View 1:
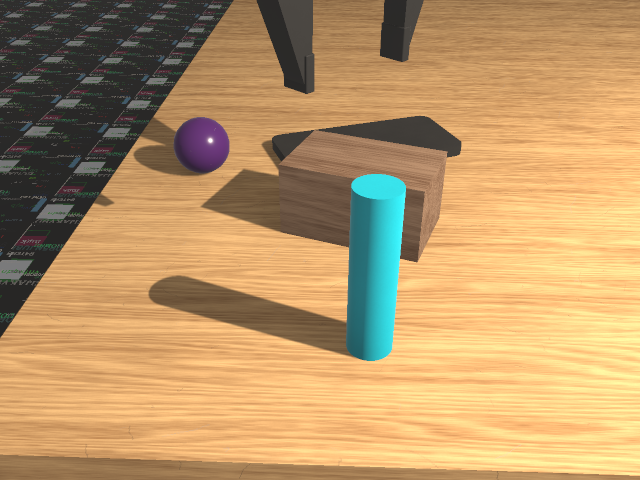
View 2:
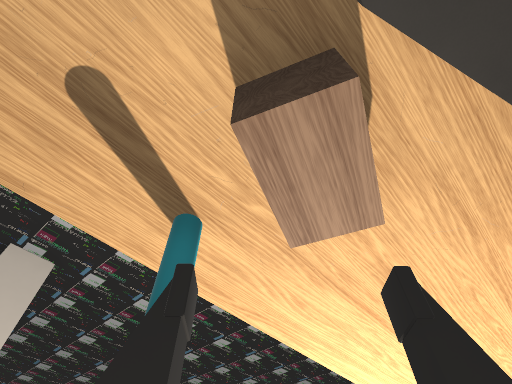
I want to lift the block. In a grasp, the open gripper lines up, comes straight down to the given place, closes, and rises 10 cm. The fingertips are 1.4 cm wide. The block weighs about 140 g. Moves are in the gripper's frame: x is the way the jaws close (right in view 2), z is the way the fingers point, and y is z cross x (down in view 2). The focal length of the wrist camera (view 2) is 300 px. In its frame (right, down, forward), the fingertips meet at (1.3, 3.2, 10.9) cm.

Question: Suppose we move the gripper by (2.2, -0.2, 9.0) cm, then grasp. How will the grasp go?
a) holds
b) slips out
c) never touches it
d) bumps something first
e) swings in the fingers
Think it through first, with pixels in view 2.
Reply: Open fingertips: (256, 148) and (372, 150)
Their height above the table: 1.5 cm
Way in: a finger hits the block at (256, 167).
Answer: d
